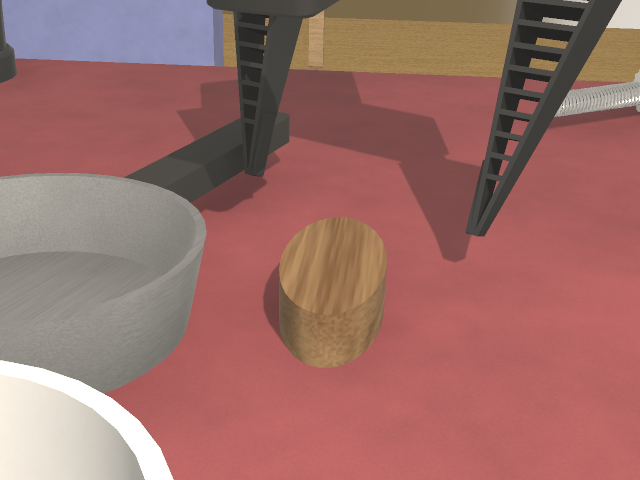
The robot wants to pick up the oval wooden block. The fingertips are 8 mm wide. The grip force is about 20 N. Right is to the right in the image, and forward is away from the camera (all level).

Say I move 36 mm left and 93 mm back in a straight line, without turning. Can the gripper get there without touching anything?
No.
